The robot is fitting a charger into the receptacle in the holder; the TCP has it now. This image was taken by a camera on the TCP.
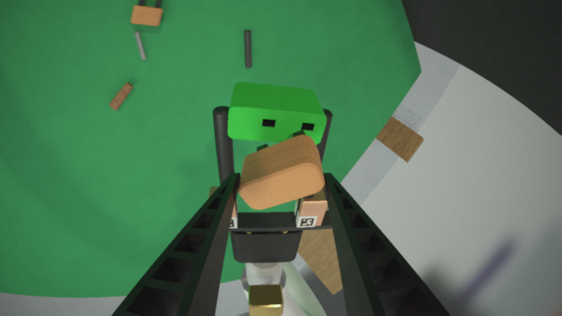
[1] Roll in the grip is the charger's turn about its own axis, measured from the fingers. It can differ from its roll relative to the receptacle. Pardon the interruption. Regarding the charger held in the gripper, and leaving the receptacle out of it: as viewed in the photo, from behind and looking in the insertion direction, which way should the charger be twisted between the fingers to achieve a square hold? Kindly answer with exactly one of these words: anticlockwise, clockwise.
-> clockwise
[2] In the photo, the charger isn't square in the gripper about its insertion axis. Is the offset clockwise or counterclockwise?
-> Counterclockwise
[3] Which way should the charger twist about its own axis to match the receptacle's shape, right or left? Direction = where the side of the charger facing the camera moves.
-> right
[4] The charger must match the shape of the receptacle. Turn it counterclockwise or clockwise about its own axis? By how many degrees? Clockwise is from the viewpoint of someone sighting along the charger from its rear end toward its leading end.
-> 34 degrees clockwise
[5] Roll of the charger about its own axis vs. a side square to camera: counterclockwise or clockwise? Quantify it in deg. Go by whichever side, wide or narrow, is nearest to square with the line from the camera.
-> 25 degrees counterclockwise
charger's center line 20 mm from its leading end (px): (281, 163)
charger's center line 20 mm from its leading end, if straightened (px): (284, 164)
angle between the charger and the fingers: 11 degrees
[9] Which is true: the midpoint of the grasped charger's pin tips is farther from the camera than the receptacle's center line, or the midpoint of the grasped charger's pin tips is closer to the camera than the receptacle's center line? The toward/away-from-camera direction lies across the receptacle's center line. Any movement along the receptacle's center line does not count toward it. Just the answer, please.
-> farther
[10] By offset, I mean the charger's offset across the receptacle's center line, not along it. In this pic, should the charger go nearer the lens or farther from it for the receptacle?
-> Nearer
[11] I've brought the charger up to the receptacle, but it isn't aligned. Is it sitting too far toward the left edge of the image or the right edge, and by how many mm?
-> The left edge, 6 mm
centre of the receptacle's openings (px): (288, 124)
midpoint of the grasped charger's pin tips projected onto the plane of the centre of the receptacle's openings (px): (280, 137)
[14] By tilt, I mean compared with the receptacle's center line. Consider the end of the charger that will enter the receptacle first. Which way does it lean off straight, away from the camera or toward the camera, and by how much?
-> Away from the camera, 3°
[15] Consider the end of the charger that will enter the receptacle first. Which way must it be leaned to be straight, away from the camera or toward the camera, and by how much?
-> Toward the camera, 3°
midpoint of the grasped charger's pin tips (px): (281, 140)
